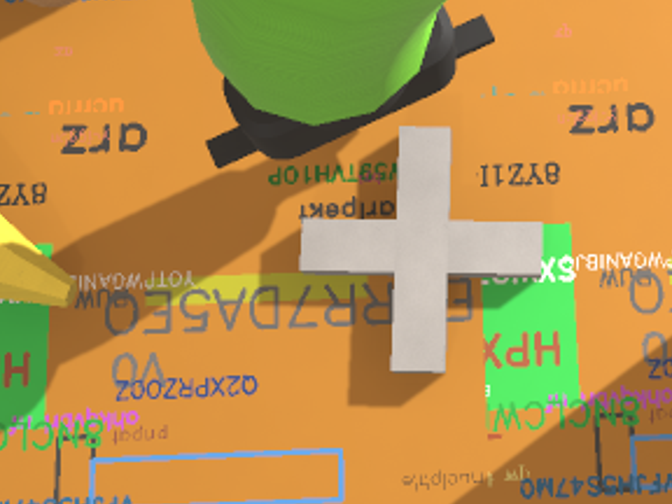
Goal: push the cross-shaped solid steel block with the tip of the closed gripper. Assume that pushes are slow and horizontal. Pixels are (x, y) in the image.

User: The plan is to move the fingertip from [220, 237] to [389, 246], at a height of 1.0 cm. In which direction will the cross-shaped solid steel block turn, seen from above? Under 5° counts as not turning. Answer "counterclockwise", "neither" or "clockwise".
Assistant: neither
